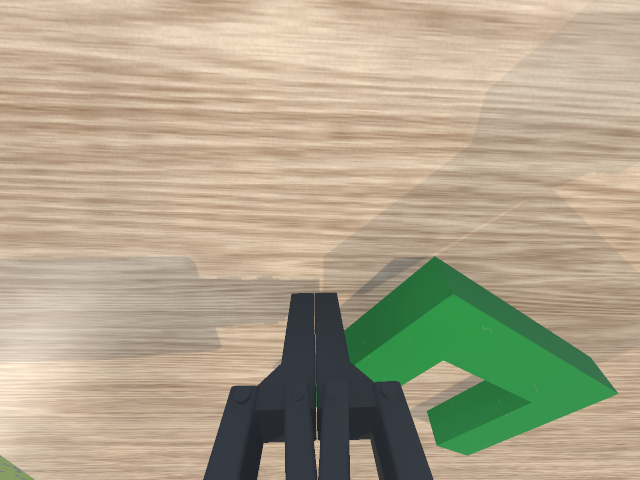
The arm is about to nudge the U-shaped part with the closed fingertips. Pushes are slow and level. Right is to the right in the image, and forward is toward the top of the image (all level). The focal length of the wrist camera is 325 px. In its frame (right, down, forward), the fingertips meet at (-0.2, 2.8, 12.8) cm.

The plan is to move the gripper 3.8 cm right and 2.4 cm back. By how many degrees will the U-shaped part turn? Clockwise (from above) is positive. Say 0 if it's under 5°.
0

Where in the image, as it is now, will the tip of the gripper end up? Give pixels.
(400, 345)

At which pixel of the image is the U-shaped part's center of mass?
(468, 371)

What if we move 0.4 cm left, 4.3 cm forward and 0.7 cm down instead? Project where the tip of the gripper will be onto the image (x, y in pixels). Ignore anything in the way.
(300, 209)

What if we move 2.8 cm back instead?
(315, 352)
